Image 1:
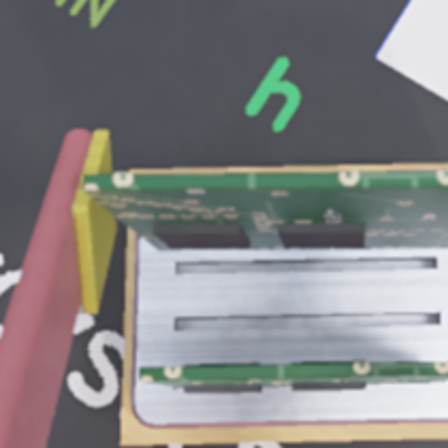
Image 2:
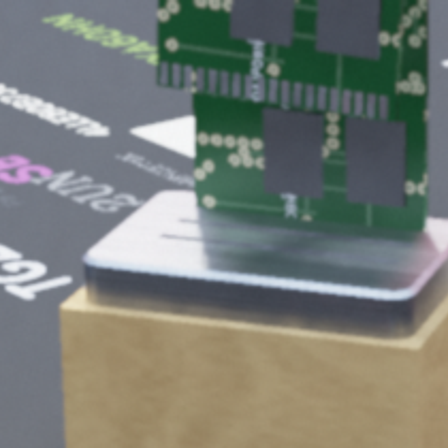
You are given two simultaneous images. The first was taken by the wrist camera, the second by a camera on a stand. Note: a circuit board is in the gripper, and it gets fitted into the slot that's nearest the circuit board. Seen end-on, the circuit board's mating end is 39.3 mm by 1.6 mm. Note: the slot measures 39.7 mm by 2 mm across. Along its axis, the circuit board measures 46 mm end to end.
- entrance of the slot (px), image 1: [306, 265]
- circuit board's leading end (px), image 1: [307, 244]
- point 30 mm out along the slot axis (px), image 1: [308, 237]
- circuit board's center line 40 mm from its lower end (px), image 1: [293, 191]
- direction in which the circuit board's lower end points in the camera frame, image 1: [0.04, 0.36, 0.93]
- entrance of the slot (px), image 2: [278, 248]
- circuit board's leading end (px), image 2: [276, 103]
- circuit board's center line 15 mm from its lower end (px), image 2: [279, 9]
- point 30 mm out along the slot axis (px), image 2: [275, 65]
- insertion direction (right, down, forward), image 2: [-0.04, 0.91, 0.41]
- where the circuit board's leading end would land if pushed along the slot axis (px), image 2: [278, 248]
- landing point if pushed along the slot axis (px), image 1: [306, 265]
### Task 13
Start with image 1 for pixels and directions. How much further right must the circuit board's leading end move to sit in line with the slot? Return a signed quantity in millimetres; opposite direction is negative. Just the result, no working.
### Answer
0.0
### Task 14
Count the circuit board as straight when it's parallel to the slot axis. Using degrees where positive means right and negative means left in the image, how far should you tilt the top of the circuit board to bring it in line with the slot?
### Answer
3°
